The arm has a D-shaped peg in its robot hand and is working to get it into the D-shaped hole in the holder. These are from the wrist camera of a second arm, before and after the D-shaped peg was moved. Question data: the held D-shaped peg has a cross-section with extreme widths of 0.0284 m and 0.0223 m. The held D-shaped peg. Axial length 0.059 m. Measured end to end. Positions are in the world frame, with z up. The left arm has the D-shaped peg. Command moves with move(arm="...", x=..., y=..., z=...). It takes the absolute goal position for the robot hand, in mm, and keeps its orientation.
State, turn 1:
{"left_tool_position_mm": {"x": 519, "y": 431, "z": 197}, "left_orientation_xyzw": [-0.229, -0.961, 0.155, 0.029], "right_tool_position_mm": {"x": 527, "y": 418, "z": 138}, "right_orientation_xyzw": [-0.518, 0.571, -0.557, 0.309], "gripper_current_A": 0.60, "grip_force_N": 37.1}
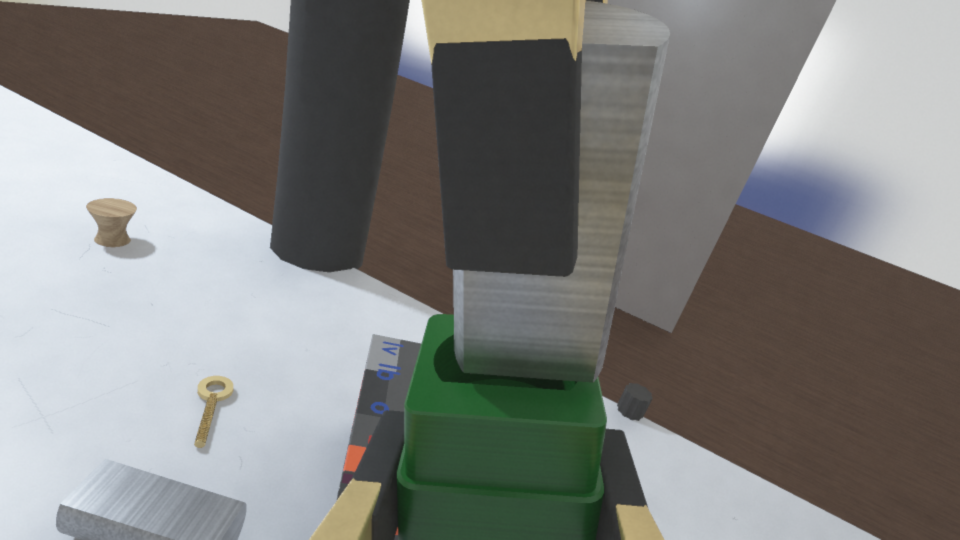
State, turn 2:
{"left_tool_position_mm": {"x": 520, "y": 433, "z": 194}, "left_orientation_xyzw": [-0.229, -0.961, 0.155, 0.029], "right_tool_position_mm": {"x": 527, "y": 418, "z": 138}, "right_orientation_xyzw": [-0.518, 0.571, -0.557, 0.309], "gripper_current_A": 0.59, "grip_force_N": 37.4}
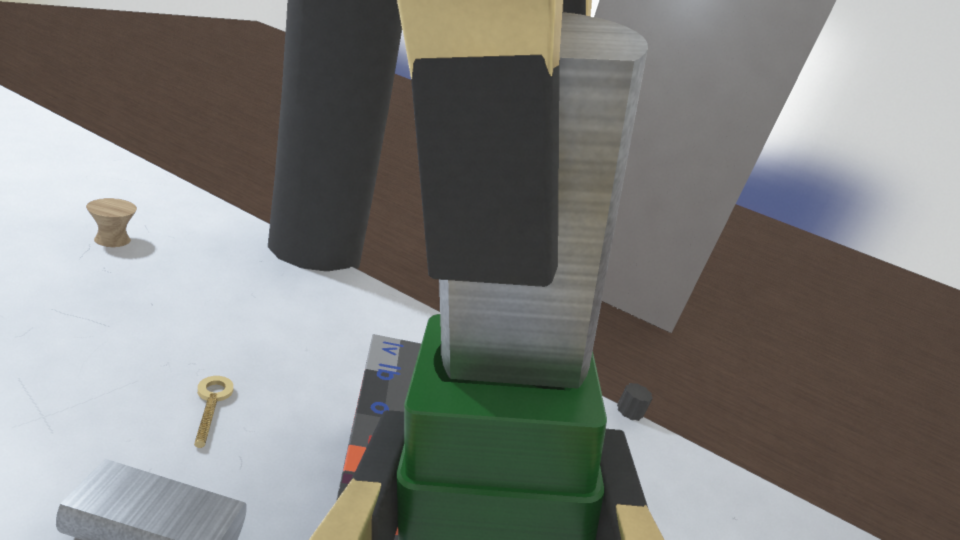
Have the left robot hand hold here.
move(arm="left", x=520, y=433, z=194)
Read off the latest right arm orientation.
[-0.518, 0.571, -0.557, 0.309]
